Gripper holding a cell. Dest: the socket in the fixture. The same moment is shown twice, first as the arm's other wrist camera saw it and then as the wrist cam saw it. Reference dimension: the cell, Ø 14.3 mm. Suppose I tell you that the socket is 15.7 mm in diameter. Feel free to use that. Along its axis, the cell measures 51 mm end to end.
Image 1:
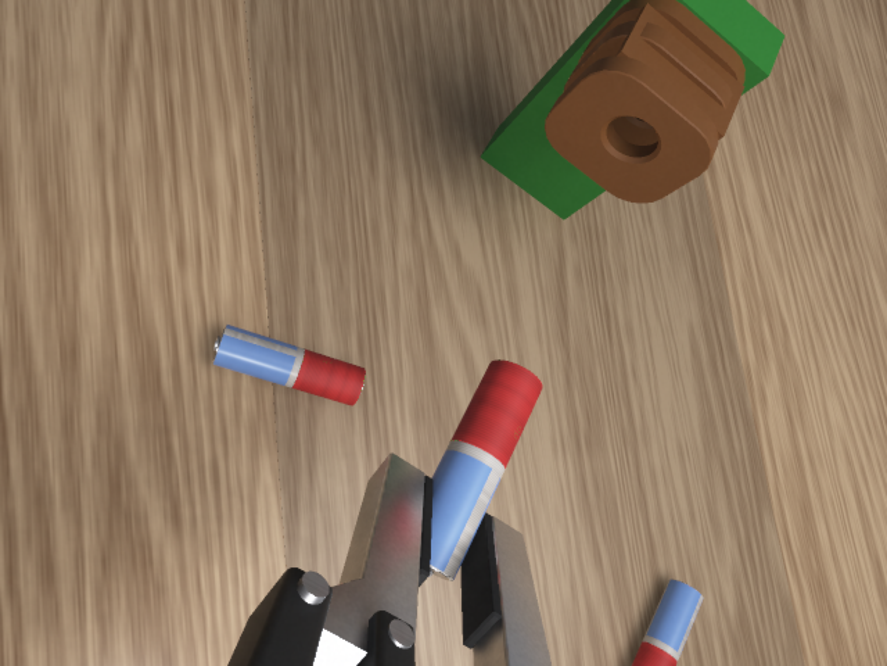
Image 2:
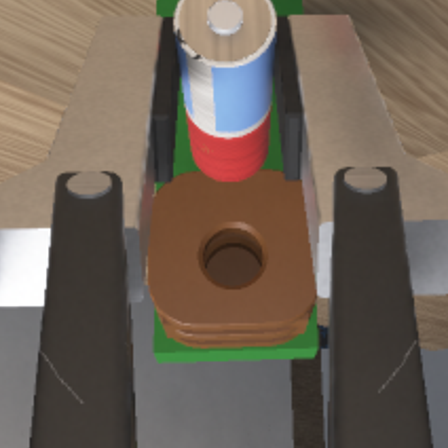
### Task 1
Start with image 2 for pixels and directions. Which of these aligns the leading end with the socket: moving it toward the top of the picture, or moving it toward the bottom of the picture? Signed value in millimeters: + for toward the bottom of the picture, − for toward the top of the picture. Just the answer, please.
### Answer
-1
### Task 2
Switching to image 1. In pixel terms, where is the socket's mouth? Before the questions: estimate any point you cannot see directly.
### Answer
(630, 140)
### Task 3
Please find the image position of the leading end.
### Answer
(516, 375)
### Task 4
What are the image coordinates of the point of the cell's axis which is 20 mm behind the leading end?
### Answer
(482, 446)
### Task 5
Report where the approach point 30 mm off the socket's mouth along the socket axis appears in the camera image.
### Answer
(593, 215)
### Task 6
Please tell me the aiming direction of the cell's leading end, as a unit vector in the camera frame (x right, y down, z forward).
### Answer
[0.44, -0.81, 0.38]
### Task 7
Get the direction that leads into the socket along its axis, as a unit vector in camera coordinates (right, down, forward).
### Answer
[0.45, -0.81, 0.39]
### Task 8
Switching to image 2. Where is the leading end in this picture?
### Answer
(230, 146)
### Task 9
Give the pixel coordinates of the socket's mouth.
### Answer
(233, 255)
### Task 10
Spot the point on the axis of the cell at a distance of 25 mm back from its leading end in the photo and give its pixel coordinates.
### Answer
(228, 91)
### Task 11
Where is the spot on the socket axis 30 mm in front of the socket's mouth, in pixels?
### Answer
(232, 223)
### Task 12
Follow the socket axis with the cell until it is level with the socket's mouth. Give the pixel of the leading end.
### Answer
(232, 257)
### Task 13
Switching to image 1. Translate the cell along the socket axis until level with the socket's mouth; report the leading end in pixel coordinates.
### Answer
(631, 139)
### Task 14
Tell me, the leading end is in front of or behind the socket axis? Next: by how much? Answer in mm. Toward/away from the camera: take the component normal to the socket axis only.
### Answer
1 mm in front
